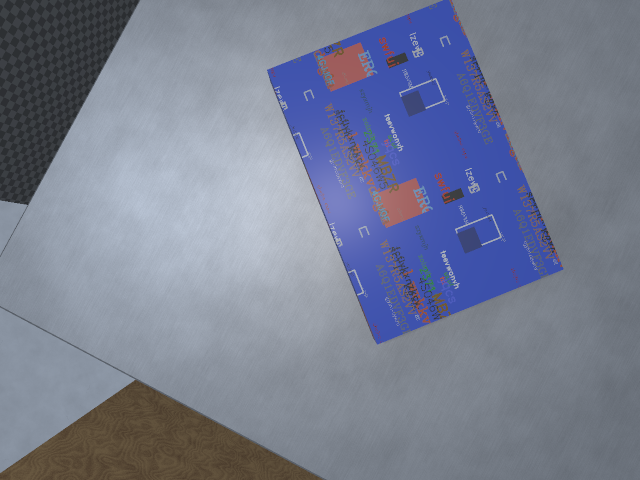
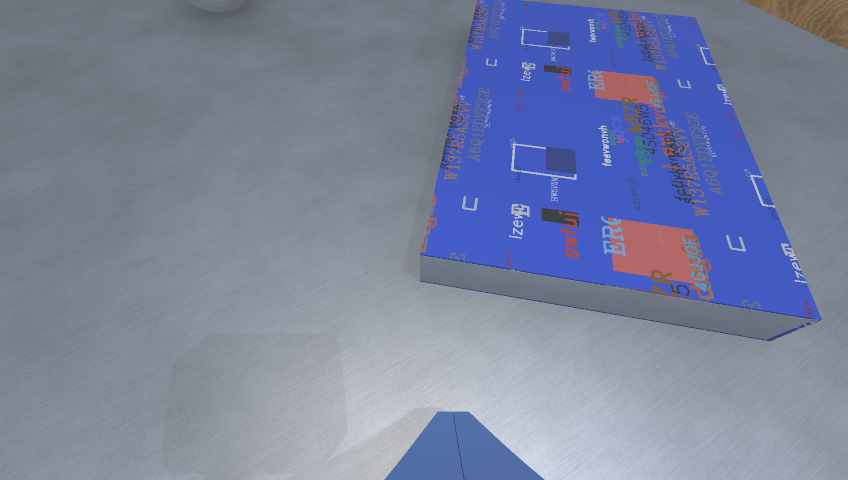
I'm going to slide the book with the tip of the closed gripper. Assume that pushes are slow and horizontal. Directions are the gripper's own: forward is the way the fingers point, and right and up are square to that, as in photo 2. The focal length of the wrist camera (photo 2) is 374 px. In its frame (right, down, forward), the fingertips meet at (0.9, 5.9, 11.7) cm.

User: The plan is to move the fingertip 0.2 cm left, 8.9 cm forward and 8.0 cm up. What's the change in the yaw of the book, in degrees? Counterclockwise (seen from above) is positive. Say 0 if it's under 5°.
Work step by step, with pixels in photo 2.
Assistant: The push goes from (452, 427) to (436, 156).
In photo 2, it goes mostly up.
The center of mass is at (585, 122). Projected to the push's height, it's at (587, 117).
The push's line passes left of the center of mass.
Pushing up, left of the center of mass, turns it clockwise.
Answer: -20

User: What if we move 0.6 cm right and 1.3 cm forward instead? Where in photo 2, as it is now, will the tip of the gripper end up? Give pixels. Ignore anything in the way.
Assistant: (465, 399)

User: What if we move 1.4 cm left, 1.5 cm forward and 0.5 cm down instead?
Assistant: (408, 410)

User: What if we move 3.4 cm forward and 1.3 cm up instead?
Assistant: (446, 336)

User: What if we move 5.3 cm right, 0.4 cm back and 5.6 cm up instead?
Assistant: (657, 261)

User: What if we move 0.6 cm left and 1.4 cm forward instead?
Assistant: (433, 397)

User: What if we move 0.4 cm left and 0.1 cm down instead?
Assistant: (440, 429)
